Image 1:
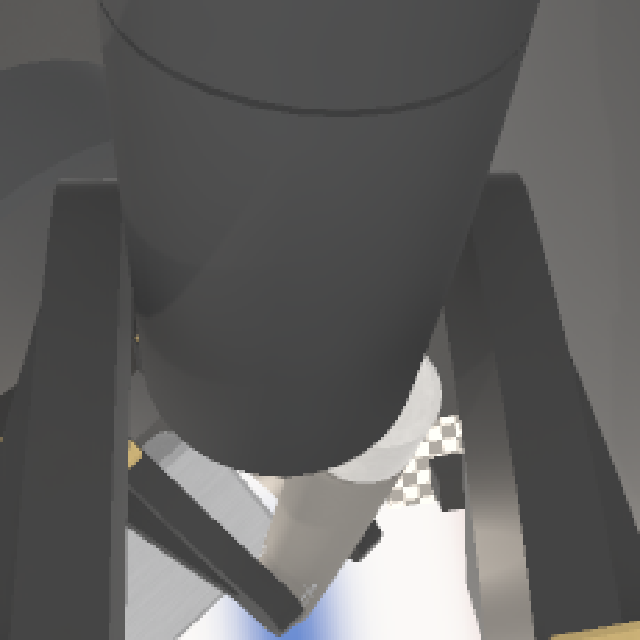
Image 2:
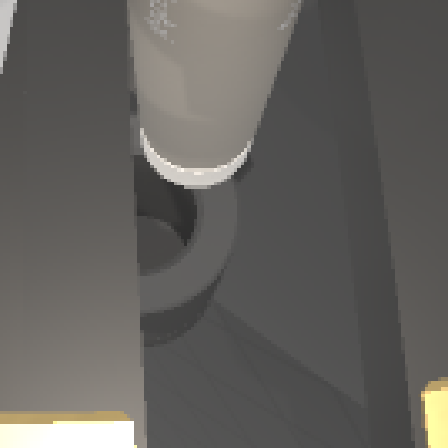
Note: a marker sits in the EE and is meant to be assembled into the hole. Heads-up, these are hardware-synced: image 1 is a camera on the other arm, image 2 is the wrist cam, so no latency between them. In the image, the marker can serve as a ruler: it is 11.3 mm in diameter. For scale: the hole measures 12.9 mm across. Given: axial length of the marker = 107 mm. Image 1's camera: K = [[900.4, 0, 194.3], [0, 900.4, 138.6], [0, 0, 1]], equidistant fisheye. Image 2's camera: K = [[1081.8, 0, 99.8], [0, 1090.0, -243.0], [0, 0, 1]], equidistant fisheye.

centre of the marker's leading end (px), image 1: (382, 383)
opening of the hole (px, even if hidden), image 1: (279, 352)
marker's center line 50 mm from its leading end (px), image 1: (306, 546)
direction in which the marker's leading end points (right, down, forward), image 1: [0.02, -0.67, -0.74]
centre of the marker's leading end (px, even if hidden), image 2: (196, 135)
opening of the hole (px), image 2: (135, 211)
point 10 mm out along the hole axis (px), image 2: (134, 192)
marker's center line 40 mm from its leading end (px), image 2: (211, 15)
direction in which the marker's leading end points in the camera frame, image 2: [0.06, 0.53, 0.85]
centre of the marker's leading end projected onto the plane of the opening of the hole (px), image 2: (194, 148)
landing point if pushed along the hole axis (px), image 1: (392, 352)
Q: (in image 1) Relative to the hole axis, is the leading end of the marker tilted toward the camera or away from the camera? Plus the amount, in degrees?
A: toward, 1 degree
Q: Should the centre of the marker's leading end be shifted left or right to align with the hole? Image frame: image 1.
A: left
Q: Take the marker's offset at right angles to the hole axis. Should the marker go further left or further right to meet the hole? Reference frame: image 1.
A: left
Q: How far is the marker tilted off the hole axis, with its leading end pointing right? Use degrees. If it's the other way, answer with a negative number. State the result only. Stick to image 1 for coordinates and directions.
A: 3
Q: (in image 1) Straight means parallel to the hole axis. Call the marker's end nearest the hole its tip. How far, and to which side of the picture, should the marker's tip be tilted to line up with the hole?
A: 3° to the left
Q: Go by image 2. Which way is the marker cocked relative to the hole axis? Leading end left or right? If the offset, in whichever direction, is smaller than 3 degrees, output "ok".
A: ok
